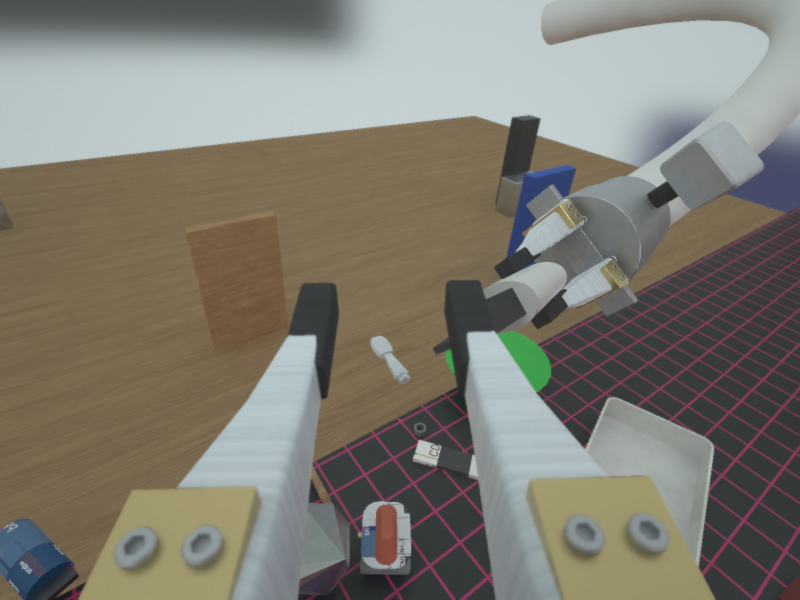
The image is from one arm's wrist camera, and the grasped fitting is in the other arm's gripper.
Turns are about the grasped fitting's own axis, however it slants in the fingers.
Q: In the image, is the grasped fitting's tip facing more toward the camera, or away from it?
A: toward
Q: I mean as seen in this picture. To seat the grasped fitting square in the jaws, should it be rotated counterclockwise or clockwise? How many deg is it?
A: counterclockwise, 6.7°
